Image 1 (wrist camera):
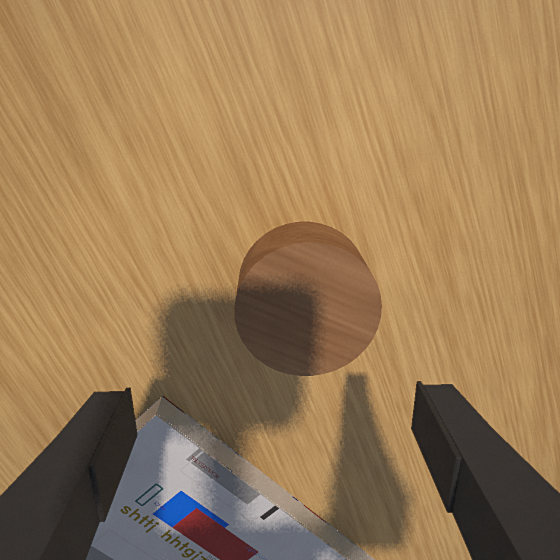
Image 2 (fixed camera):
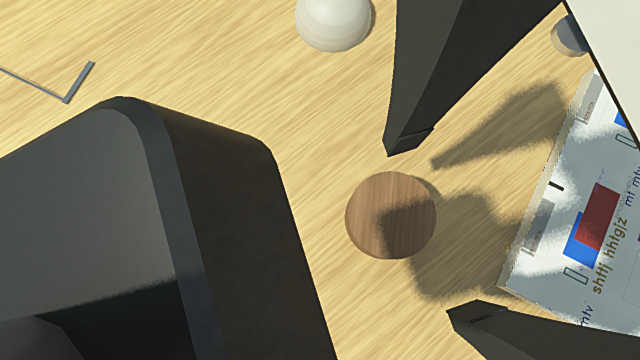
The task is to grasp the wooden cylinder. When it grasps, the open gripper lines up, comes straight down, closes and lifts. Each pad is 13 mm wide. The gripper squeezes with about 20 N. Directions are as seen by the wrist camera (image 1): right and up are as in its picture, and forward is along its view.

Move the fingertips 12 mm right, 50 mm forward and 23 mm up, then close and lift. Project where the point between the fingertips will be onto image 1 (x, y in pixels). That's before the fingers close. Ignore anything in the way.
[313, 297]

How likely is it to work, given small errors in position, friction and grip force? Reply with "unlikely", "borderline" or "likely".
likely

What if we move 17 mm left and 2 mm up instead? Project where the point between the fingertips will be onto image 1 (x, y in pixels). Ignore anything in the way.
[197, 399]

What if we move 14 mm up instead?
[274, 347]
